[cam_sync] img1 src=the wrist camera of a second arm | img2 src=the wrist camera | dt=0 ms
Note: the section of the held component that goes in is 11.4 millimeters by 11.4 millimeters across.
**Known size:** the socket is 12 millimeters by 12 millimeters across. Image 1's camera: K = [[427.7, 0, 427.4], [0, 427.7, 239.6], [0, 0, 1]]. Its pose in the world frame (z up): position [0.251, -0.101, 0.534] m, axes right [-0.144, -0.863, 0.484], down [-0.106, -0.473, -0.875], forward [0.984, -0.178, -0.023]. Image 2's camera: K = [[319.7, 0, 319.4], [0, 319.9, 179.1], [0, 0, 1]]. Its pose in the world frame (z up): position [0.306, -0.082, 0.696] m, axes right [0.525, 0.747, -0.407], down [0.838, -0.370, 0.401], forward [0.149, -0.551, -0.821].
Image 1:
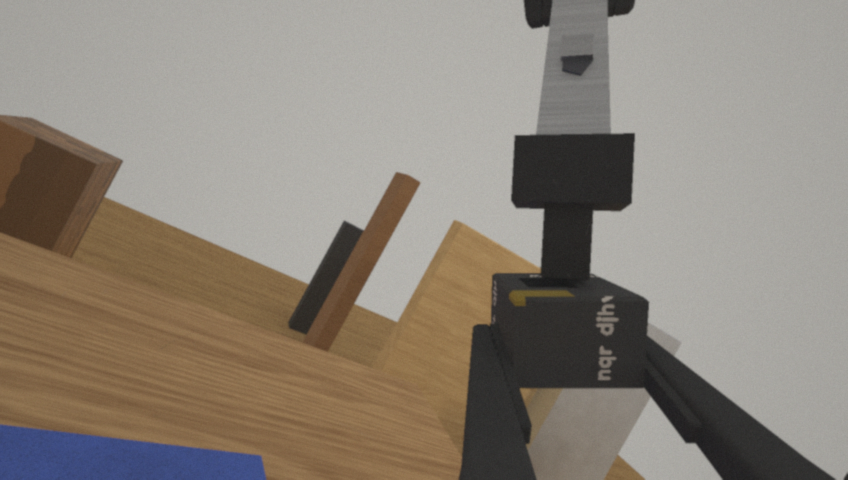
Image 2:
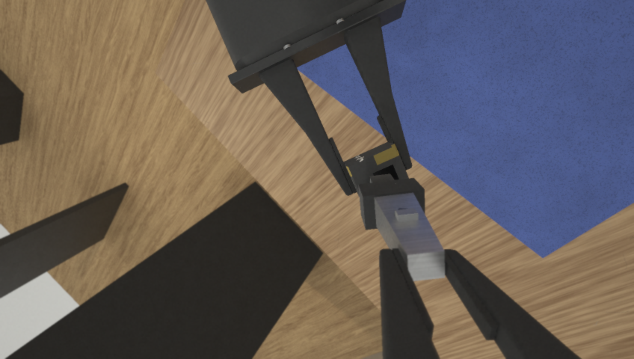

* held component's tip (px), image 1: (563,277)
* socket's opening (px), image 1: (546,282)
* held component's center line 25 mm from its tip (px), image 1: (569,179)
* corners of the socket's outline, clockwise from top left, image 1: (517,277), (562,278), (579,287), (528,287)
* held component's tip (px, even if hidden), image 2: (380,184)
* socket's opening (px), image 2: (386,178)
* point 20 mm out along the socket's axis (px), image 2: (395,185)
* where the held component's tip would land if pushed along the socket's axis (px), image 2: (379,184)
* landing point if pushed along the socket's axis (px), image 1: (563,281)
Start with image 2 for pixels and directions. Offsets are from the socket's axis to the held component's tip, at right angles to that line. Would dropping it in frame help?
No
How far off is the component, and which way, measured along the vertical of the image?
3.1 mm toward the bottom
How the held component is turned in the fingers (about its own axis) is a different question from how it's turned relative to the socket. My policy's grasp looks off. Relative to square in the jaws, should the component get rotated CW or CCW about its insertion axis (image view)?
CW
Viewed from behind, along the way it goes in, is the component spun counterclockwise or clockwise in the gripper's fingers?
counterclockwise
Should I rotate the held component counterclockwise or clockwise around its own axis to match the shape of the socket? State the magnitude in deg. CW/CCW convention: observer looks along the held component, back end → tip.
17 deg counterclockwise
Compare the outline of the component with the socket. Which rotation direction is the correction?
Counterclockwise
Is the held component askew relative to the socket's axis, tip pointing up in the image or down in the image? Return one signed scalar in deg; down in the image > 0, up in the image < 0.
-8
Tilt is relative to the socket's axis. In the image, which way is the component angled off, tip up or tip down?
Tip up
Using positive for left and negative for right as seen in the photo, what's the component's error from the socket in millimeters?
+3.8 mm
